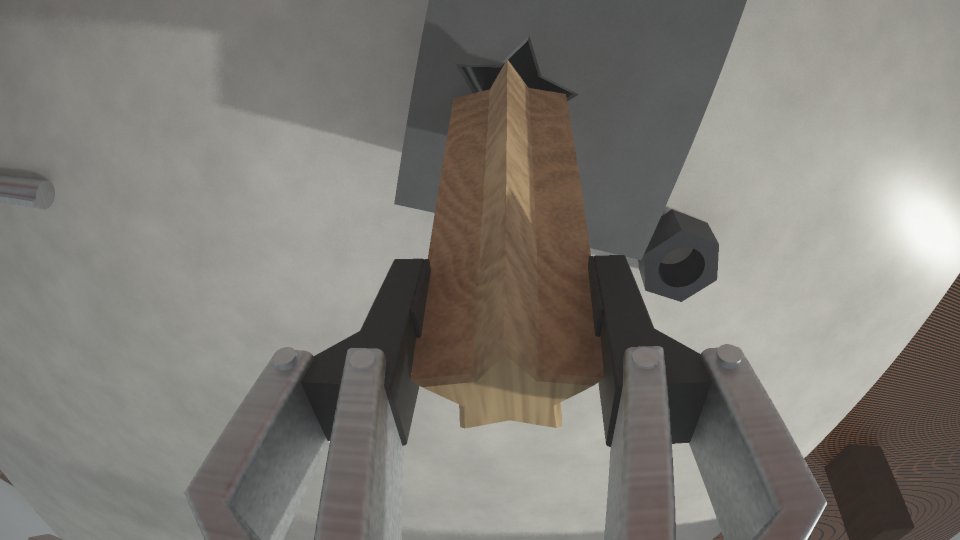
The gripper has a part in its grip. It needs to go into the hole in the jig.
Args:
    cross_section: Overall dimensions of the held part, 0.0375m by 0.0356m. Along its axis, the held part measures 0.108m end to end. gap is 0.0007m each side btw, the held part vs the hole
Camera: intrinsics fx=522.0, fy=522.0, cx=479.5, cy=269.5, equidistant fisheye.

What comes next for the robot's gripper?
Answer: Tilt the part's tail end 13° towards the camera, pivoting on its leading end. Turn it 16° clockwise, as seen from its tail end. Shift the part 0.7 mm right and 2.4 mm towards the camera. Then slide it straight in.
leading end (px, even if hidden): (510, 109)
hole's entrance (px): (513, 97)
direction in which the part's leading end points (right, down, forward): [0.04, -0.75, 0.66]
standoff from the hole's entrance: 6.0 mm
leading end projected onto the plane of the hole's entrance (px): (510, 103)
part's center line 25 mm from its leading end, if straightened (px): (508, 134)
